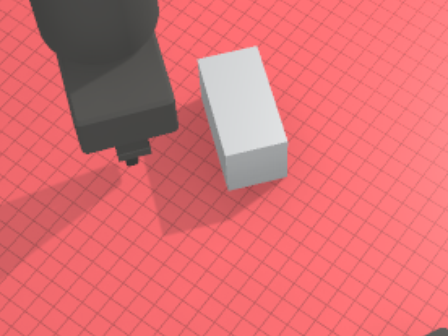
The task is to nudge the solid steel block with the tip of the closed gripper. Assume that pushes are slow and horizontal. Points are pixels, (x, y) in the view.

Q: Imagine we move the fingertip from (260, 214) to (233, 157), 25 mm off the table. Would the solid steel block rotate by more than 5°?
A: Yes
